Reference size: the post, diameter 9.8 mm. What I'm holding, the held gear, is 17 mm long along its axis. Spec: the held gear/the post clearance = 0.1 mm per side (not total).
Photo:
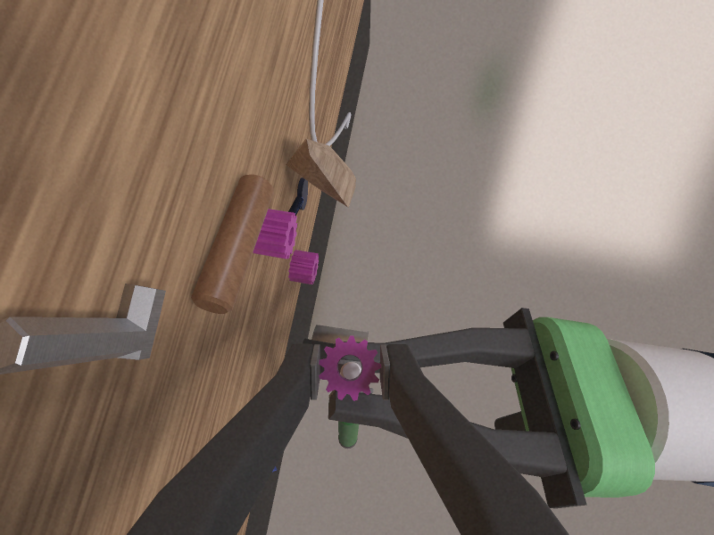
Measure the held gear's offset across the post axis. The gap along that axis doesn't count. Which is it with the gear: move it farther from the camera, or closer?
Move it farther from the camera, 1 mm.
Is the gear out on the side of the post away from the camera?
No
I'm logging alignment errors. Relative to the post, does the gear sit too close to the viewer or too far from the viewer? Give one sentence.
It sits too close to the viewer.
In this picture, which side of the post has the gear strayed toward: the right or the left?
It has strayed toward the left.
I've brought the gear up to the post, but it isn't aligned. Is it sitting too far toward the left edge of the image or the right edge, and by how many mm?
The left edge, 1 mm
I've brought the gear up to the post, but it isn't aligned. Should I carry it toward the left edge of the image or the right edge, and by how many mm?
The right edge, 1 mm
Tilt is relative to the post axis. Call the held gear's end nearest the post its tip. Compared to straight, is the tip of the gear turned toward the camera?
No
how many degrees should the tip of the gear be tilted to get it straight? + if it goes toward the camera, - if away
+22.0°
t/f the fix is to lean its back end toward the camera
false
